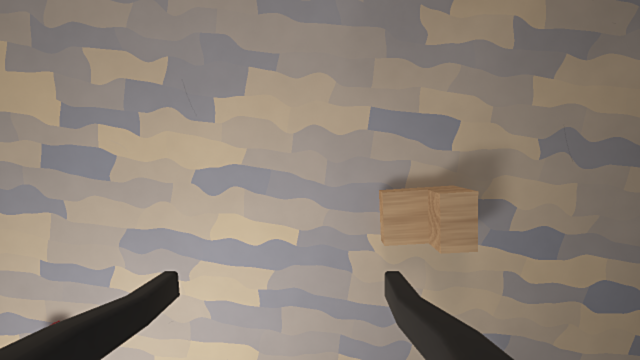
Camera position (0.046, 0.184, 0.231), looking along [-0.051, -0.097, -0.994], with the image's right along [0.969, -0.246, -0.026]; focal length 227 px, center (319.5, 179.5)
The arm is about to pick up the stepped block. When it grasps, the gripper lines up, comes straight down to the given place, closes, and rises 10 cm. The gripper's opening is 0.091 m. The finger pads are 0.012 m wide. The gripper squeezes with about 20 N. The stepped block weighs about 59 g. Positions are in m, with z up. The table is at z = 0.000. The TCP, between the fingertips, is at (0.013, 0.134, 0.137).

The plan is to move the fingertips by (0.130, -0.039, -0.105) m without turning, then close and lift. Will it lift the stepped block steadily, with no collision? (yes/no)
yes

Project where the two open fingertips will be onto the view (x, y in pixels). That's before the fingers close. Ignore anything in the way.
(404, 226) and (508, 226)
